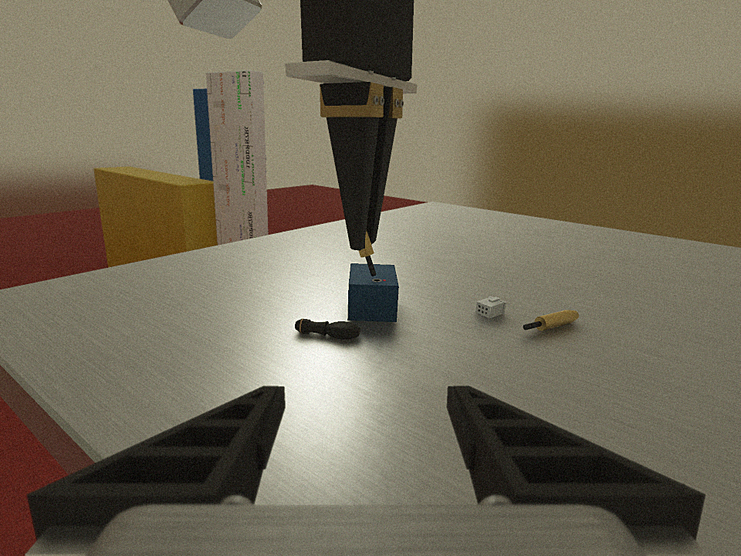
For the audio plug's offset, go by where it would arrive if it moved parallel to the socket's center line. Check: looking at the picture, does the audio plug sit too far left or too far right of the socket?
Too far left
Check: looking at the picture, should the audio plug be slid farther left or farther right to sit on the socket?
Farther right
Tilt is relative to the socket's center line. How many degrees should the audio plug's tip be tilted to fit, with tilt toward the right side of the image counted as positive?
-20.4°
